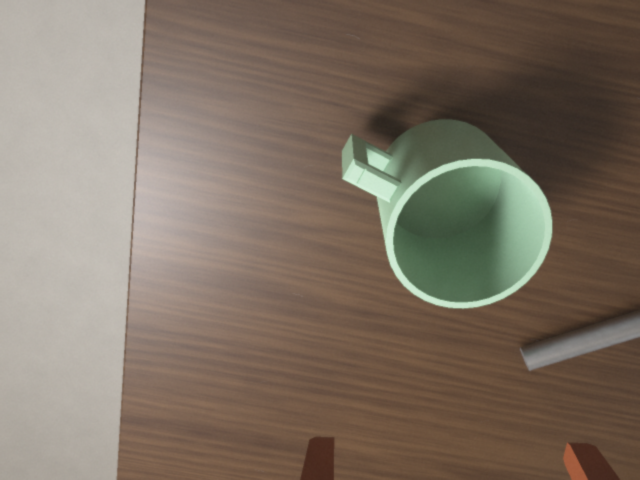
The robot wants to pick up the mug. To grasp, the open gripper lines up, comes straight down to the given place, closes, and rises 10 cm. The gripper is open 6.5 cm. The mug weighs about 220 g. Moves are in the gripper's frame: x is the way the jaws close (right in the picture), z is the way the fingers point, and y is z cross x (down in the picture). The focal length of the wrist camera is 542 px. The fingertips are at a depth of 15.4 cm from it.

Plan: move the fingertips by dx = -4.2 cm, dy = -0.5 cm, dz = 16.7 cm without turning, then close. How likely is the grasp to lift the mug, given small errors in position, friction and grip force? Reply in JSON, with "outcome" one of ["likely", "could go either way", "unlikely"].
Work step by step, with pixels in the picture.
Open fingertips: (261, 210) and (377, 211)
Their height above the table: 5.6 cm
Way in: a finger hits the mug at (387, 228).
Answer: {"outcome": "unlikely"}

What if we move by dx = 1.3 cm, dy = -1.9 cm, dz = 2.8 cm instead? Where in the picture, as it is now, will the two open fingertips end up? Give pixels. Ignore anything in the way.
(376, 335) and (584, 339)

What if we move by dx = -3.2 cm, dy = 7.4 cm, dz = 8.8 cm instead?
(268, 420) and (401, 423)

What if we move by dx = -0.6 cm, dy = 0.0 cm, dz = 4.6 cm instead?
(318, 347) and (499, 350)

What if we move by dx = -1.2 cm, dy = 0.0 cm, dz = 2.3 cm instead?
(297, 389) and (499, 393)

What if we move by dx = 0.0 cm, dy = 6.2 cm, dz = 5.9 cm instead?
(333, 448) and (485, 451)
